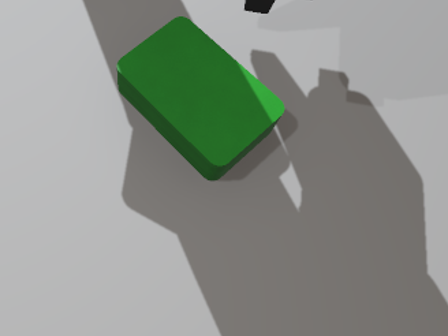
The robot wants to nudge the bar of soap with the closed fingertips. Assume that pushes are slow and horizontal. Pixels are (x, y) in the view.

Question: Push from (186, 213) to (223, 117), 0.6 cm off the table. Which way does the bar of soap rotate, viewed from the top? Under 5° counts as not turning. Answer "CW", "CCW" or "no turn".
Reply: CCW

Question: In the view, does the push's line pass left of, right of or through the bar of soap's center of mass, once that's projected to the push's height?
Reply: Right of it

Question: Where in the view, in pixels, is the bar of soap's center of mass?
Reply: (196, 96)
